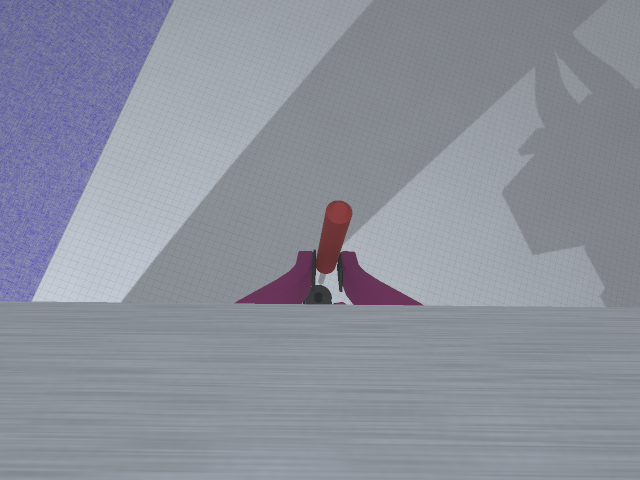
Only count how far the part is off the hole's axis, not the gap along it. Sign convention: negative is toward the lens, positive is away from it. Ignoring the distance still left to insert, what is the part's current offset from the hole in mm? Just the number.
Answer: -2
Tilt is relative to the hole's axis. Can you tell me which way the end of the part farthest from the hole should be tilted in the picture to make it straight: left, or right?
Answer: Left
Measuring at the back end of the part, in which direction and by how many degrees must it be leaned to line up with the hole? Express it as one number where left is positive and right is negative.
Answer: +3°
